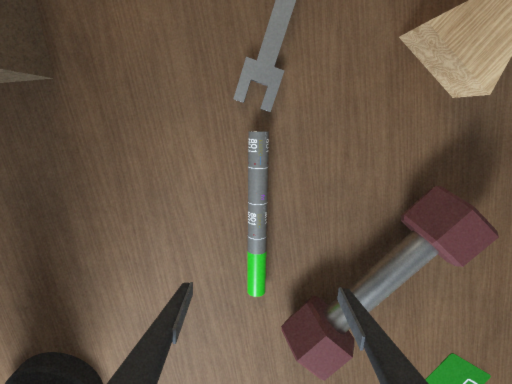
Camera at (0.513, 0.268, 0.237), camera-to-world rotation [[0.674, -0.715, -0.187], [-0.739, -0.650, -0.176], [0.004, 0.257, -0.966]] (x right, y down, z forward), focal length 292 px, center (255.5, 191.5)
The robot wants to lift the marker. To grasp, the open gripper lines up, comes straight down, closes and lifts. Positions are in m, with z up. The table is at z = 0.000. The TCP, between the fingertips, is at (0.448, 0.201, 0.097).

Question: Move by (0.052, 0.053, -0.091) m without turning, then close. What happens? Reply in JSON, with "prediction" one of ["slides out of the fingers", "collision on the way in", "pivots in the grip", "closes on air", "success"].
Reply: {"prediction": "success"}

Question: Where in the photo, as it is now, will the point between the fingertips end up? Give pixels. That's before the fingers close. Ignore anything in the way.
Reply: (256, 139)
